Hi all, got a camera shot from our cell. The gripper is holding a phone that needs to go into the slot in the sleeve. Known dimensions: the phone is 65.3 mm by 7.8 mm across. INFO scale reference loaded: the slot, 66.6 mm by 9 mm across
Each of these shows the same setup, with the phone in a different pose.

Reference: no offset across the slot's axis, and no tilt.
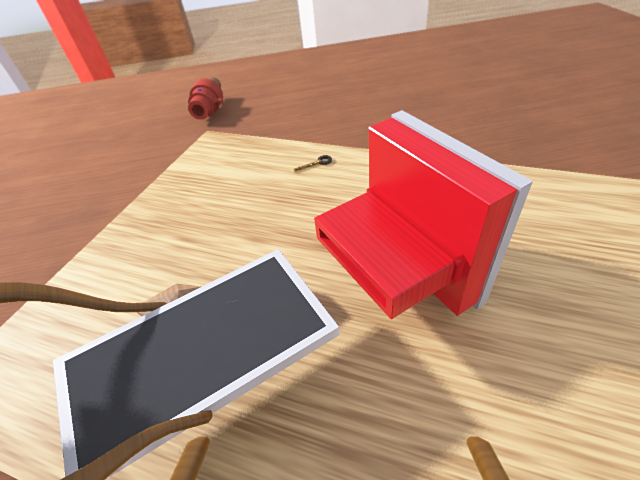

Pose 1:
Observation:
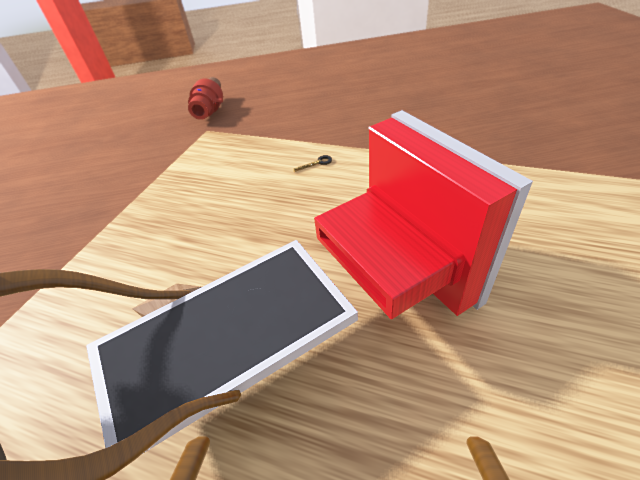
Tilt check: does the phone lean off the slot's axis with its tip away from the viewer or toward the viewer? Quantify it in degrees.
0°
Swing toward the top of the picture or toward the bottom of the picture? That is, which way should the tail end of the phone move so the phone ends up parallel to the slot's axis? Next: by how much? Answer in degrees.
0°
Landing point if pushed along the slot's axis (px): (346, 264)

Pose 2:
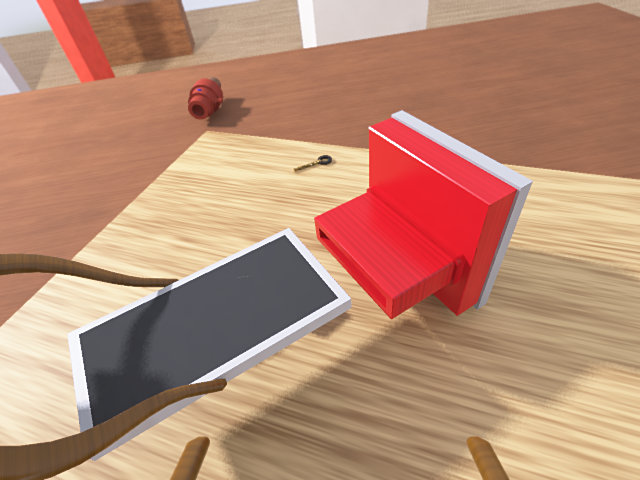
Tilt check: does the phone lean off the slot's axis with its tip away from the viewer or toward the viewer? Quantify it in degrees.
0°
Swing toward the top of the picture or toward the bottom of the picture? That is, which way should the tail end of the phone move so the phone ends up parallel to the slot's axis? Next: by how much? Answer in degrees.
0°
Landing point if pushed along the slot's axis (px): (344, 250)

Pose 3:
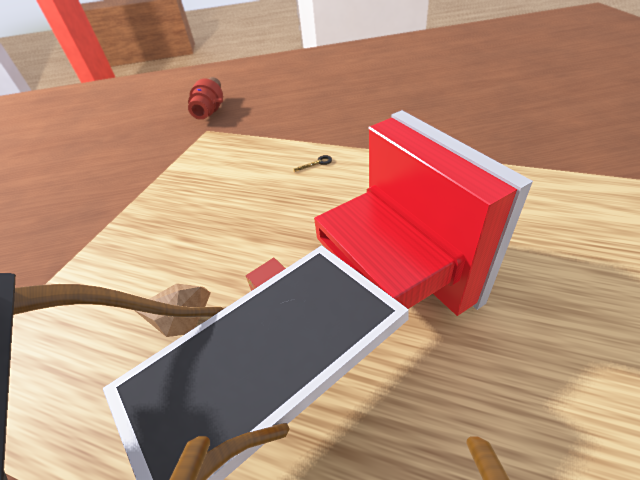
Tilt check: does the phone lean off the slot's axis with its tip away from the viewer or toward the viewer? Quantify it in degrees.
5° away
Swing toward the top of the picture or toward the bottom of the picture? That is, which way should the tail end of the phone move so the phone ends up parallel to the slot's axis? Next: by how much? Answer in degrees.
6° up
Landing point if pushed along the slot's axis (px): (368, 275)

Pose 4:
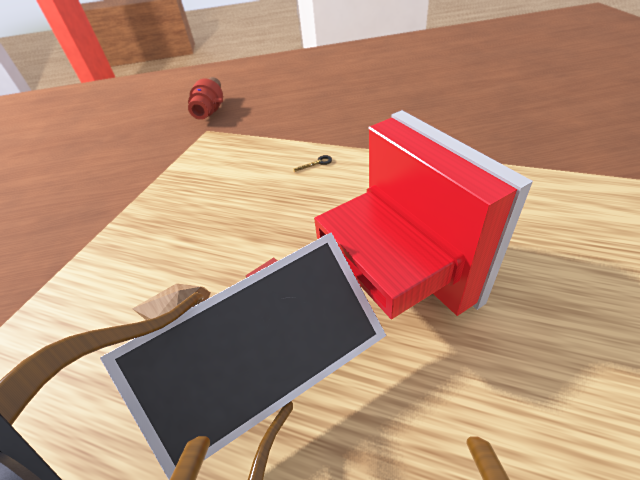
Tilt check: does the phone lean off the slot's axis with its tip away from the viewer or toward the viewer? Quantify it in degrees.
1° toward
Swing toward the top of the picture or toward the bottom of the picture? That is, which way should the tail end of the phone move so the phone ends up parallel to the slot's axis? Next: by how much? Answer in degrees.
1° up
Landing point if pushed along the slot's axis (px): (361, 281)

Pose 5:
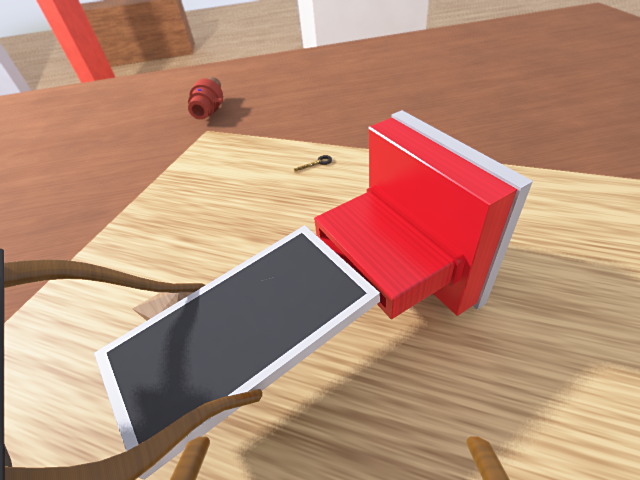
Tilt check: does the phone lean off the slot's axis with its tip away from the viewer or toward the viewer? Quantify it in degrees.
1° away
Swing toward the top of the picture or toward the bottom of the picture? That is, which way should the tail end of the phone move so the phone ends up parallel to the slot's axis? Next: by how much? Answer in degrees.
5° up
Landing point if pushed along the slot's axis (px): (349, 254)

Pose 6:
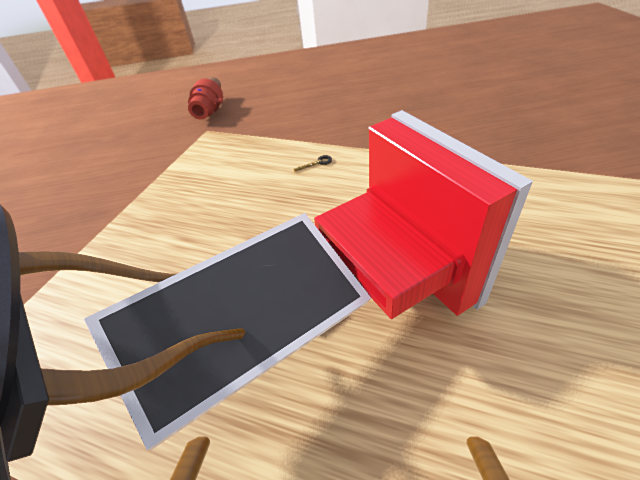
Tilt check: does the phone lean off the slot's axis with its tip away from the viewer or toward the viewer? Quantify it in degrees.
8° away
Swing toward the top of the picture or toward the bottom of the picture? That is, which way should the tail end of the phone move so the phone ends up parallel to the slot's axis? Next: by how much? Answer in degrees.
2° up
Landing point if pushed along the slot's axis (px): (339, 254)

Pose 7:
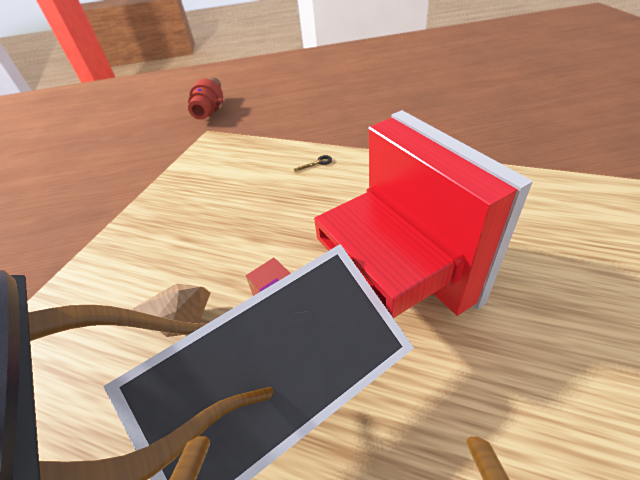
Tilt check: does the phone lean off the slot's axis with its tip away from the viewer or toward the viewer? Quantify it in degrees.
2° away
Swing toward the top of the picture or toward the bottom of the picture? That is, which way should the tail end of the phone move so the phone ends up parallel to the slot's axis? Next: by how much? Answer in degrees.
3° up
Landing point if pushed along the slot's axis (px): (377, 293)
